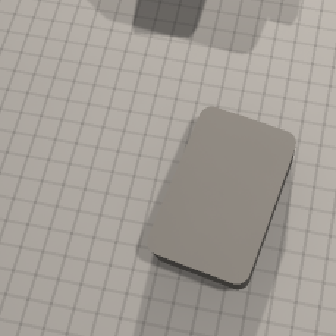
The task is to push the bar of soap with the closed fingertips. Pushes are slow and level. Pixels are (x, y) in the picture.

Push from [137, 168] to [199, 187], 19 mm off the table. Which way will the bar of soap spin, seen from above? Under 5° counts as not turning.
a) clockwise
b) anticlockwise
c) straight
c
